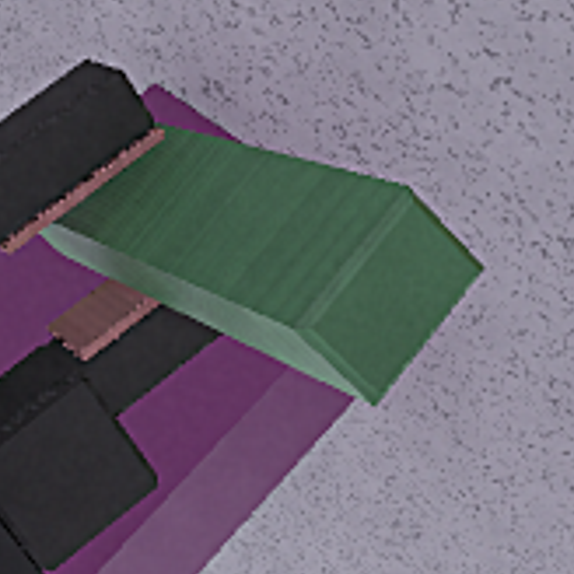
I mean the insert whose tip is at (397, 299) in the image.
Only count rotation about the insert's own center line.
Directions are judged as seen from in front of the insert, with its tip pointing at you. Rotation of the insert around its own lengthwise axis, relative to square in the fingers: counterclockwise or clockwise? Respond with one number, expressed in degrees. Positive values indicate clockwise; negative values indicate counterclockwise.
-13

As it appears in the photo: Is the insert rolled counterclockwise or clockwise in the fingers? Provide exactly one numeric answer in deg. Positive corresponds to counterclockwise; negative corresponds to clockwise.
13

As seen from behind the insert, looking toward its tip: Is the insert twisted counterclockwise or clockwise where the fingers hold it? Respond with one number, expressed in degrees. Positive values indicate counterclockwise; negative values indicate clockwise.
-13
